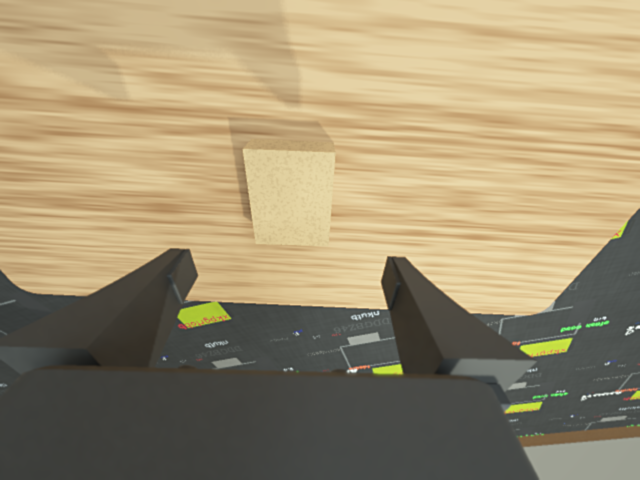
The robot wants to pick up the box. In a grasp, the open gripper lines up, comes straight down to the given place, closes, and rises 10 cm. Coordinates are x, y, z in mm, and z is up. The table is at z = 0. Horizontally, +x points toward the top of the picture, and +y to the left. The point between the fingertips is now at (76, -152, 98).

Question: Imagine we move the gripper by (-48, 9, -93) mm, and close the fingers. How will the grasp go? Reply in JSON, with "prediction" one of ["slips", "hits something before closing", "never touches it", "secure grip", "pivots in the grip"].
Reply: {"prediction": "secure grip"}

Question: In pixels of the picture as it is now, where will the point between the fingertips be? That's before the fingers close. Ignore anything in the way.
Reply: (293, 235)

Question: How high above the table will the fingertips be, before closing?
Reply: 4 mm
